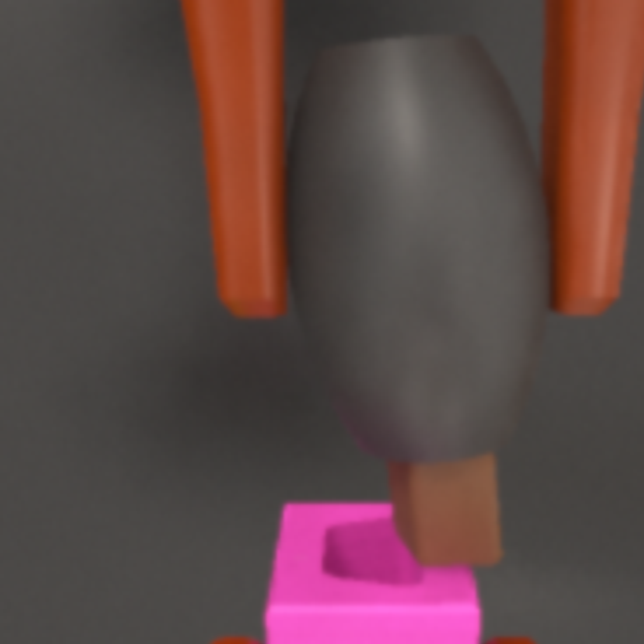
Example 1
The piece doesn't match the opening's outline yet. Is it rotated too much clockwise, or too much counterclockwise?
It's rotated too much counterclockwise.
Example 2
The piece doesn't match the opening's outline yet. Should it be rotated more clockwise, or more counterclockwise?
It should be rotated more clockwise.
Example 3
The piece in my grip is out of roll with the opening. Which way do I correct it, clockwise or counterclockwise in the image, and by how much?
Clockwise, by 11°.
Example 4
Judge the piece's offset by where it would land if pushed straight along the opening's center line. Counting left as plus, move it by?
5.2 mm
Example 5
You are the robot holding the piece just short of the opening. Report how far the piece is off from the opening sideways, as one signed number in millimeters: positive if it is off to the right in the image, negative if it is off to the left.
+5.2 mm
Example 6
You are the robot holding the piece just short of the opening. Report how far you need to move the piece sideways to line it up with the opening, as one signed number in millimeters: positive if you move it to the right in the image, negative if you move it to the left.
-5.2 mm
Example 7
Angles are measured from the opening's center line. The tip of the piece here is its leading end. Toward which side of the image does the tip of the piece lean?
Right
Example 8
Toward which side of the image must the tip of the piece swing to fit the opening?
Left
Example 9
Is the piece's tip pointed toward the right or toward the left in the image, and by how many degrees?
Toward the right, 6°
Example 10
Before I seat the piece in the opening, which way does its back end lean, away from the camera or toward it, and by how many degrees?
Away from the camera, by 3 degrees.
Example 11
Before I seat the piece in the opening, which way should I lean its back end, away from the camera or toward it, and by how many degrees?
Toward the camera, by 3 degrees.
